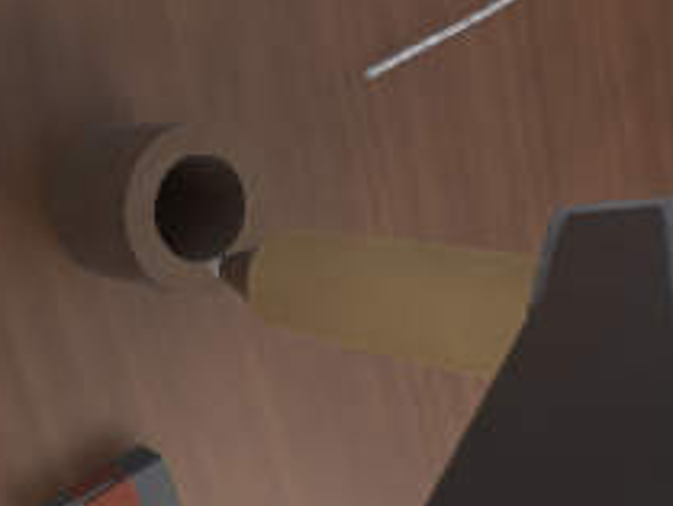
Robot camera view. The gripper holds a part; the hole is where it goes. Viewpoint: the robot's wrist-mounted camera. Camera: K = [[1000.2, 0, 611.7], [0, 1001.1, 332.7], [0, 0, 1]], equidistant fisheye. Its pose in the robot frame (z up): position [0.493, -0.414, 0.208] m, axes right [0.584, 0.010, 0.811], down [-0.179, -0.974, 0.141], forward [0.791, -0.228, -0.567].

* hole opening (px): (201, 208)
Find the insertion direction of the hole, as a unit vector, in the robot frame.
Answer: [0.00, 0.00, -1.00]
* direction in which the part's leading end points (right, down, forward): [-0.81, -0.14, 0.57]
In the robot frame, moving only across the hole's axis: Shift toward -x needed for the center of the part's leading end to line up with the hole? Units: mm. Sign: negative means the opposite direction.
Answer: -6.5
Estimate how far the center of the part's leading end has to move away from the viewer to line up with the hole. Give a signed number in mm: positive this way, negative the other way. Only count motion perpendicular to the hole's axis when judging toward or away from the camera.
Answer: 4.2
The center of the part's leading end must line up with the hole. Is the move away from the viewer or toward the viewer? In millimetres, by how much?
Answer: 4.2 mm away
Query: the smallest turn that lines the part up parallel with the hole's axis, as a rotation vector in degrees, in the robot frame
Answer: [0, 0, 0]
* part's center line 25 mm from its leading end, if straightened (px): (292, 279)
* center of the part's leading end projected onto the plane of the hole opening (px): (175, 259)
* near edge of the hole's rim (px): (155, 201)
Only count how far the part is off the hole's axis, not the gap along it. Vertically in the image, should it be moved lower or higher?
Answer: Higher
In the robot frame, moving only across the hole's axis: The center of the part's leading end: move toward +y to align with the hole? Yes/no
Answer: yes
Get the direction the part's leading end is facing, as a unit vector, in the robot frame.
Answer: [0.00, 0.00, -1.00]
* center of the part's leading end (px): (212, 265)
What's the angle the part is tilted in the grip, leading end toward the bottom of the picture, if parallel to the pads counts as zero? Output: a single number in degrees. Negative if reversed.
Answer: 1
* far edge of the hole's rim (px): (244, 214)
